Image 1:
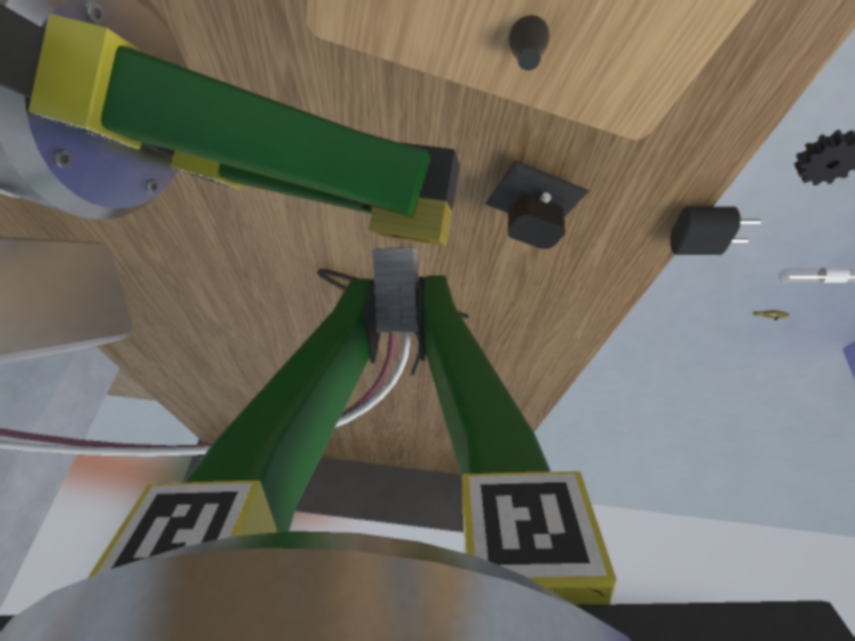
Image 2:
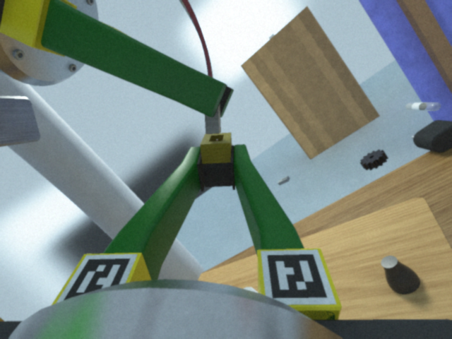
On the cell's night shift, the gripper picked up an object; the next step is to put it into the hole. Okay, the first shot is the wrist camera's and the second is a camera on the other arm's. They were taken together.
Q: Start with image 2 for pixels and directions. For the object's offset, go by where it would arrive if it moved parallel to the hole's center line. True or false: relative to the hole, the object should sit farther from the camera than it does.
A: True
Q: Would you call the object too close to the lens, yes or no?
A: Yes
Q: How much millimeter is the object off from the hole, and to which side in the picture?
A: 1 mm to the left
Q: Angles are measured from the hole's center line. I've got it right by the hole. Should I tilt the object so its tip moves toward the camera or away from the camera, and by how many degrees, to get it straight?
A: Tip away from the camera, 12.0°
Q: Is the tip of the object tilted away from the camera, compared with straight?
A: No
